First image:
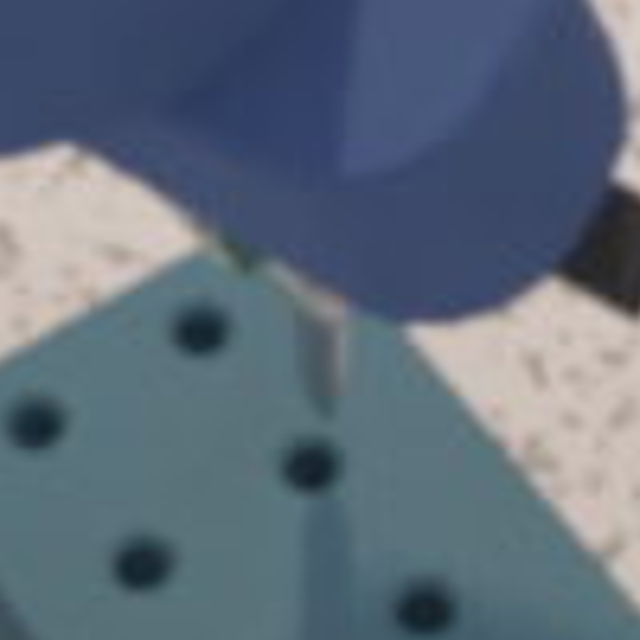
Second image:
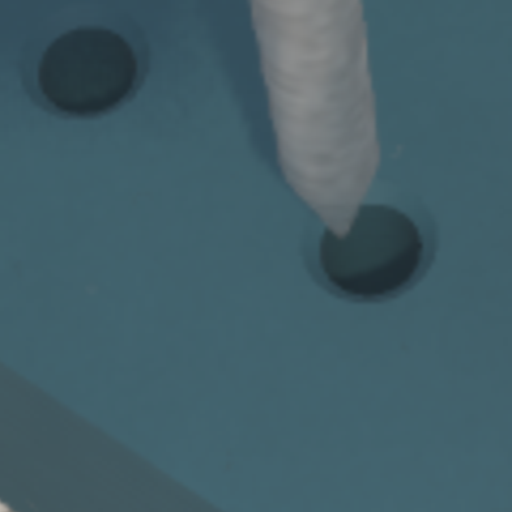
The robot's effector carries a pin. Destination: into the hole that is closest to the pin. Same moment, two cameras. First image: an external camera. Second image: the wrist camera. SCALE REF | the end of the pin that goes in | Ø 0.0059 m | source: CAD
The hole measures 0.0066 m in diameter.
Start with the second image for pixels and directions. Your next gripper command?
Shift the pin 0.16 cm right and 0.24 cm farther from the camera. Then push it straight in.
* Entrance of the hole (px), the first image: (310, 465)
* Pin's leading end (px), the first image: (326, 420)
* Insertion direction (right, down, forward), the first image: [0.06, 0.70, 0.71]
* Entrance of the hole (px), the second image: (369, 241)
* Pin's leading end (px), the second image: (341, 230)
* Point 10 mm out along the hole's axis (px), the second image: (357, 161)
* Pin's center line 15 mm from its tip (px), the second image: (321, 101)
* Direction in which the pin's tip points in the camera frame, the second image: [0.09, 0.29, 0.95]
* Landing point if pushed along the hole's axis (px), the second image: (349, 277)
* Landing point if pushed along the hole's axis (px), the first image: (327, 450)

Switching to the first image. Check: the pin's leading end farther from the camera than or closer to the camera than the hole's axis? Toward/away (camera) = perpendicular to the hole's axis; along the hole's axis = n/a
Farther

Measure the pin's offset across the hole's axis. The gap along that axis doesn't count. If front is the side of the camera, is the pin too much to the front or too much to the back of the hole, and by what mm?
Too much to the back, 1.9 mm.
